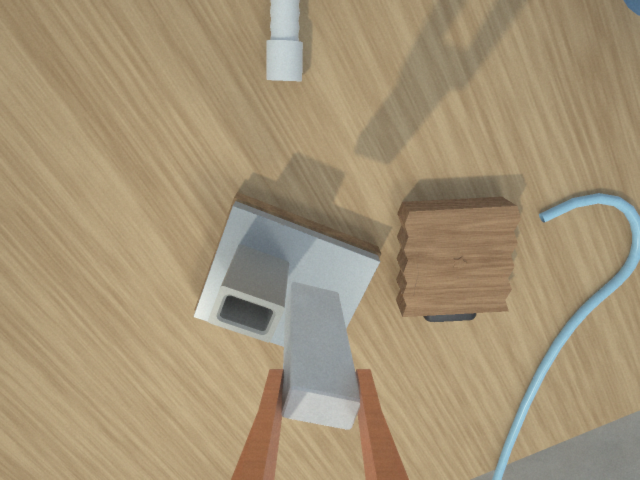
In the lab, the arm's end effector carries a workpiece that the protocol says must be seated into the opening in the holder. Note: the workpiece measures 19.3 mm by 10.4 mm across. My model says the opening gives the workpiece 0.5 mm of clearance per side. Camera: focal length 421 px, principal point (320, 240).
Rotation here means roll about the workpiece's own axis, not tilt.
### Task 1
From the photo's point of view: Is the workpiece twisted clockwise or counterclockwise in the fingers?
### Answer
clockwise
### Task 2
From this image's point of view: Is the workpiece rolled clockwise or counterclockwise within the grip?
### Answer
clockwise
